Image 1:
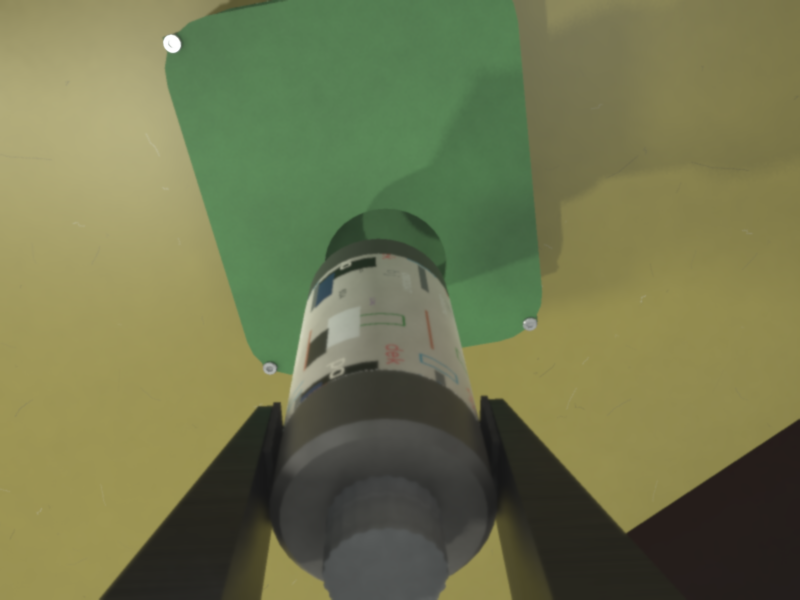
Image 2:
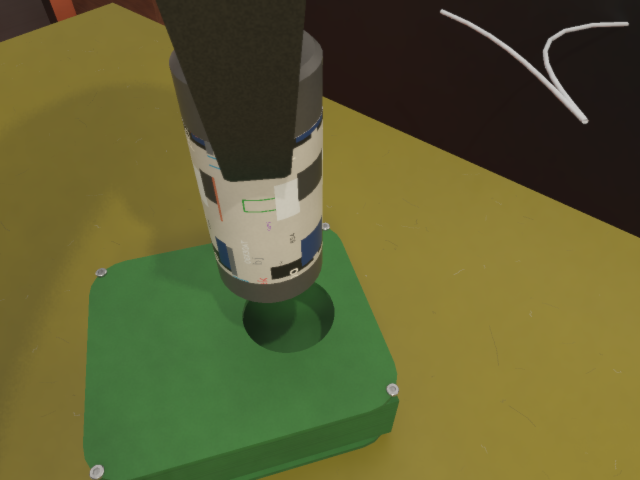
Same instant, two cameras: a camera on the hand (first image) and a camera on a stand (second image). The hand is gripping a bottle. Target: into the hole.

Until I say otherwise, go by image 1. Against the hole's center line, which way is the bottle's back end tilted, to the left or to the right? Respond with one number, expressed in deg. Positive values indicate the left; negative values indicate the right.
0

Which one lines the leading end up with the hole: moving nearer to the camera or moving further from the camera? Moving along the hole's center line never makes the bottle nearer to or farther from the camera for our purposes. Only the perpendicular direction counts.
Further
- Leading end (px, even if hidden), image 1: (378, 301)
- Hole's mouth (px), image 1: (385, 267)
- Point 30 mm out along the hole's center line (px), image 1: (387, 306)
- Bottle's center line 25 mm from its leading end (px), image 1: (379, 344)
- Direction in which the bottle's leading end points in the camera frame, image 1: [-0.04, -0.44, 0.90]
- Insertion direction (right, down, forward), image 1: [-0.04, -0.44, 0.90]
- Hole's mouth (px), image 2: (288, 312)
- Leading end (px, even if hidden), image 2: (271, 263)
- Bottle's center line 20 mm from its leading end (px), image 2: (266, 228)
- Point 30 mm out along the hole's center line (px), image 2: (285, 269)
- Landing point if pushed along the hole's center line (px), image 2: (277, 318)
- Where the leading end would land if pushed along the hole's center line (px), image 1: (377, 252)

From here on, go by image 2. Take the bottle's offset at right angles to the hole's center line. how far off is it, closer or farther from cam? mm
closer, 2.7 mm

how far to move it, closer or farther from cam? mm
farther, 2.7 mm
